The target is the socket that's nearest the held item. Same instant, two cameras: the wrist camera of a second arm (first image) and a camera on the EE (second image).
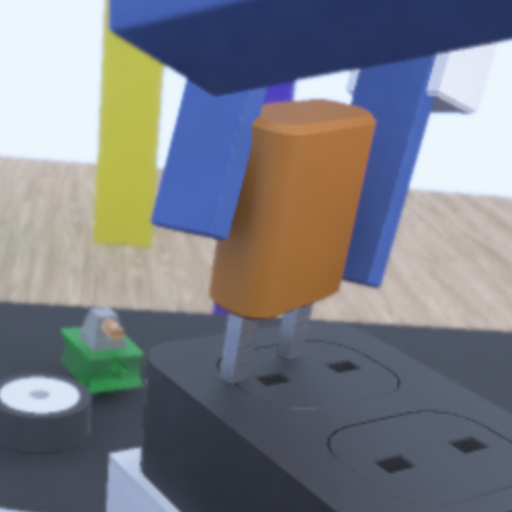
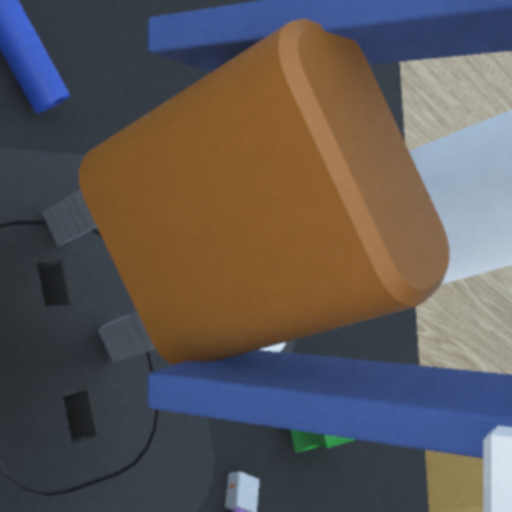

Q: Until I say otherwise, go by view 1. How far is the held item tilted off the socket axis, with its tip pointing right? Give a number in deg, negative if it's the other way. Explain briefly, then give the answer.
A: Tip at x=262, y=367
50 mm back along its center line: x=298, y=167
If it were straight, that would be at x=289, y=162
The difference has a component of 9.6 px right
At about 4.51 px/mm, that's 9.6 / 4.51 = 2.1 mm
Its rear end leans asin(2.1 / 50) = 2° that way, so its tip points left
Answer: -2

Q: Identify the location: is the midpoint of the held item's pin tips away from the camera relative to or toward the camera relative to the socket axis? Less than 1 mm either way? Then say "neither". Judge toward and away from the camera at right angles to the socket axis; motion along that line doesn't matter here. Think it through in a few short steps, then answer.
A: View 1: tip at x=262, y=367, socket at x=308, y=372
View 2: tip at x=84, y=284, socket at x=67, y=347
Let g be the gap along the axis, d the offset away from view 1's camera, and s the offset to the right in view 1
s ≈ -11.6 mm
In view 1 it looks -0.5 mm out along the axis: 0.92 g + 0.39 d + 0.01 s = -0.5
In view 2 it looks -9.4 mm across the axis (down is positive): 0.73 d + 0.68 s = -9.4
Solving: g = 0.5 mm, d = -2.1 mm
Answer: Toward

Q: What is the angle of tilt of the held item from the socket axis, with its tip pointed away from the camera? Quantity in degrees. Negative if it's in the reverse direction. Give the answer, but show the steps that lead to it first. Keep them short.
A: If it were straight, the held item would be seen about 67° from end-on
It's seen about 64° from end-on
Its rear end leans 67 - 64 = 3° toward the camera, so its tip points away from the camera
Answer: 3

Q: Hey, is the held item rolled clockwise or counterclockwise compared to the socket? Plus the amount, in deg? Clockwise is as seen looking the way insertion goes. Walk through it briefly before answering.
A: Across its tip, its midline runs from x=256, y=364 to x=268, y=370
Matched to the socket, that would run from x=257, y=363 to x=266, y=370
So it's rolled about 16° counterclockwise
Answer: Counterclockwise, 16°

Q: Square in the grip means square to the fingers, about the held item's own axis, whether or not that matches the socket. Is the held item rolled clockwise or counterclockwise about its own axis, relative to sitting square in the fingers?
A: Counterclockwise

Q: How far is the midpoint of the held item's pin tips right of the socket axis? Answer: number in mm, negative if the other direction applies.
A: -11.6

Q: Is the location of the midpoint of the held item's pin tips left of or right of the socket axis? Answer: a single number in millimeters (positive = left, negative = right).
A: 11.6
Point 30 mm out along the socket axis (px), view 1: x=327, y=255
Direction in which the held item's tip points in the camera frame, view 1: [-0.14, 0.85, 0.51]
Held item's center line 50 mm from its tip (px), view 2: x=301, y=187
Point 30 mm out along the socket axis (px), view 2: x=196, y=303
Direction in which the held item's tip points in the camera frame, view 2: [-0.70, 0.31, 0.65]
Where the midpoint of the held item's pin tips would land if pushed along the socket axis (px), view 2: x=82, y=284
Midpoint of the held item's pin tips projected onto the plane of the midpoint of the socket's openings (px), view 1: x=262, y=369

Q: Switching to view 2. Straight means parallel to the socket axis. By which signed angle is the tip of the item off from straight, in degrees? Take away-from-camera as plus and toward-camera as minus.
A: +4°

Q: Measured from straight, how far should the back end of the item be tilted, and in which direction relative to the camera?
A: 4°, away from the camera
